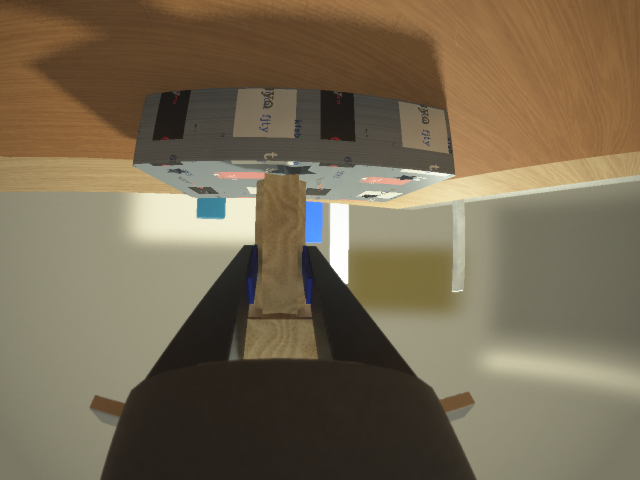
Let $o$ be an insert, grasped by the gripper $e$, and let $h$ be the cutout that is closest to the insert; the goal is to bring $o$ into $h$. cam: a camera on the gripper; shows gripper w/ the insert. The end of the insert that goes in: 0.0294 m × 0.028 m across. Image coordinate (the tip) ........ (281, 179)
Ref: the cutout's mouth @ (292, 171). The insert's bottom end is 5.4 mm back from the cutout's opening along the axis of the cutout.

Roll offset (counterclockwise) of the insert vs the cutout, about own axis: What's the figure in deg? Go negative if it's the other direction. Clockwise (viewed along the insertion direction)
0

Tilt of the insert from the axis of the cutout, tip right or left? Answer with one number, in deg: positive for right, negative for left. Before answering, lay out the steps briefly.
Tip at (281, 179)
50 mm back along its center line: (279, 267)
If it were straight, that would be at (280, 267)
The difference has a component of 0.2 px left
At about 1.78 px/mm, that's 0.2 / 1.78 = 0.1 mm
Its rear end leans asin(0.1 / 50) = 0° that way
Final answer: 0
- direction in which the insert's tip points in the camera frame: [0.01, -1.00, 0.07]
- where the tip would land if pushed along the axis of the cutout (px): (281, 170)
